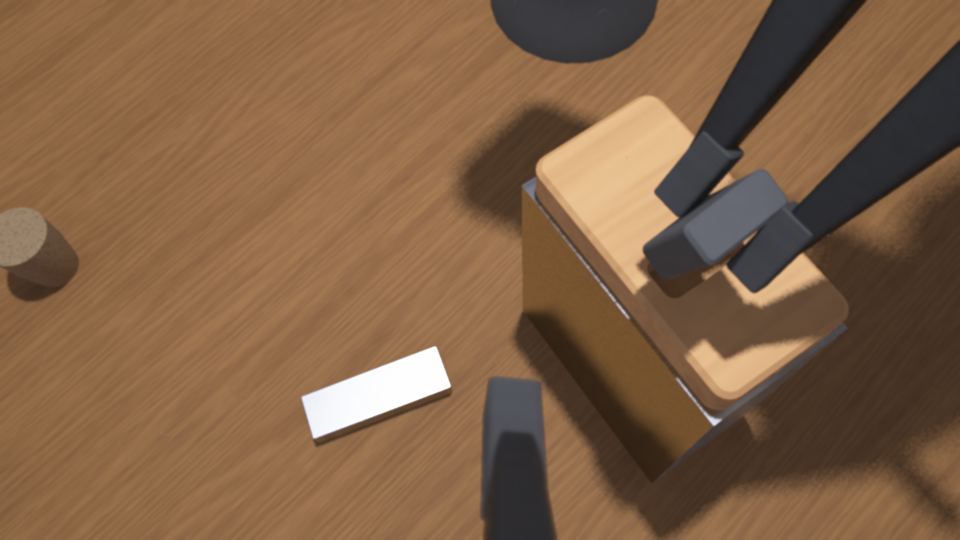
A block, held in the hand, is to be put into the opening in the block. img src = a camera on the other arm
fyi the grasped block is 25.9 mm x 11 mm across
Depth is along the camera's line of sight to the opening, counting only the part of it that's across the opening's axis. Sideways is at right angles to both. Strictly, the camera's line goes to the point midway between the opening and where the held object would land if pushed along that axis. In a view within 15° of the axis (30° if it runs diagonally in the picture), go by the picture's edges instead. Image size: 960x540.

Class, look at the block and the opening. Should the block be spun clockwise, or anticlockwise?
clockwise
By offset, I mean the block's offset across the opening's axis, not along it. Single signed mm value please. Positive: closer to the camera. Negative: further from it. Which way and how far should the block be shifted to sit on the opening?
-6.2
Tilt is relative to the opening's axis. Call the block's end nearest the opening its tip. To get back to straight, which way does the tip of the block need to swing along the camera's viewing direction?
Toward the camera
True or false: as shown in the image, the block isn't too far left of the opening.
False
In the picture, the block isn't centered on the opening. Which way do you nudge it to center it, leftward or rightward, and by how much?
Rightward, 4.4 mm
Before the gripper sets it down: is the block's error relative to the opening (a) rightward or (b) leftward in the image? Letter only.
b
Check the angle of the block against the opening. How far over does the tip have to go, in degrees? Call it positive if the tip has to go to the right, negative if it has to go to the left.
+17°
